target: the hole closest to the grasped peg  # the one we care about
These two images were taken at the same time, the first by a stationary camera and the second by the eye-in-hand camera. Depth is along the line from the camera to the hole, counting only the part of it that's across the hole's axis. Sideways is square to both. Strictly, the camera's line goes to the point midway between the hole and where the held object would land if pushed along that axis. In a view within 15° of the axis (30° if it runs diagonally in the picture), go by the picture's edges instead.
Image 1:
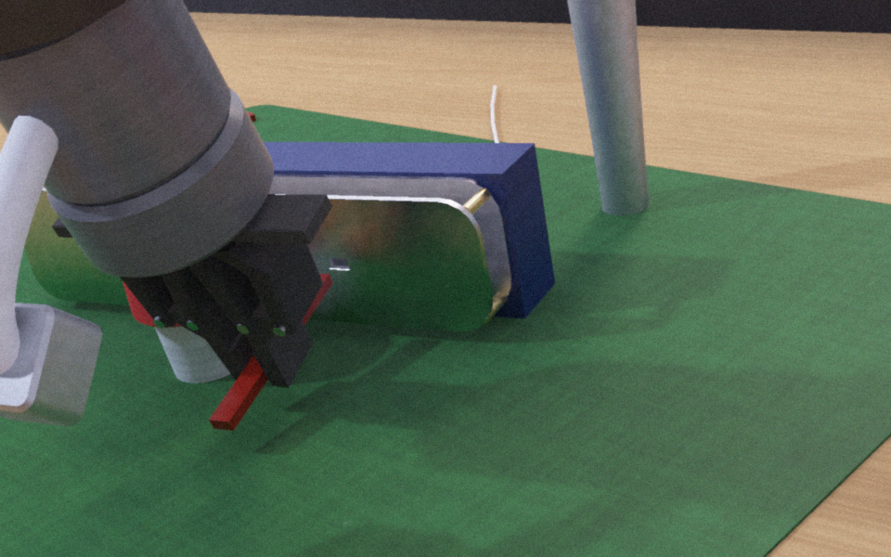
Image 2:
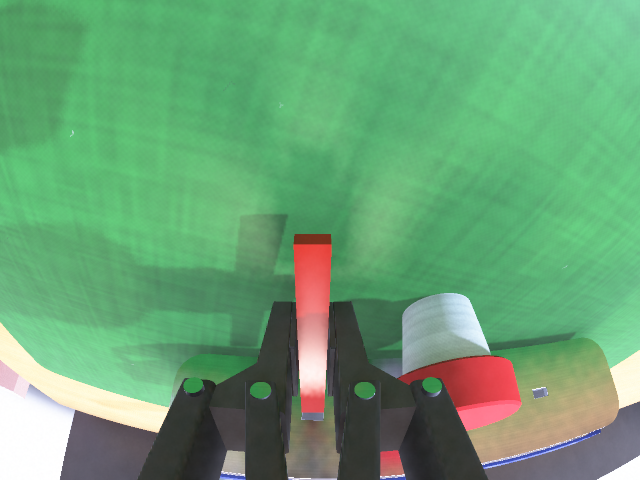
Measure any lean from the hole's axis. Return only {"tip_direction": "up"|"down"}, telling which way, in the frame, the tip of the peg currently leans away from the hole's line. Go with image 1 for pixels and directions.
{"tip_direction": "up"}

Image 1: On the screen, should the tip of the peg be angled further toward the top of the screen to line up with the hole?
No

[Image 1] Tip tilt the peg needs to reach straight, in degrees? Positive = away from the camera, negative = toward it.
+8°

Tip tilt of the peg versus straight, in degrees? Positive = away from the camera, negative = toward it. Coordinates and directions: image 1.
-8°

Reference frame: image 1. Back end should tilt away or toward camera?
toward
